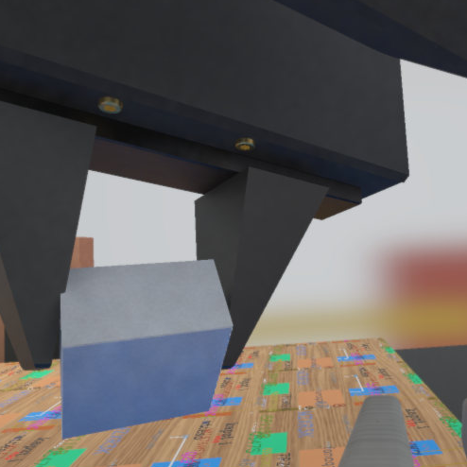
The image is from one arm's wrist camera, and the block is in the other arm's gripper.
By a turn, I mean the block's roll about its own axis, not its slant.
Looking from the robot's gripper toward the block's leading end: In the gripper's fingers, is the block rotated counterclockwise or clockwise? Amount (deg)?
15.7° clockwise
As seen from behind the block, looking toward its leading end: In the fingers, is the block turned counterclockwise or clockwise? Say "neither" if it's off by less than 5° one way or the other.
Clockwise
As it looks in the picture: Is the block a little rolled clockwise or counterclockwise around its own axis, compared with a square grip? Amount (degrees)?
15.7° counterclockwise
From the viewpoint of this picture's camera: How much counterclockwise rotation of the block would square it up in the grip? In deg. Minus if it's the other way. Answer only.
-15.7
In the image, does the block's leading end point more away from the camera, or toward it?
Toward
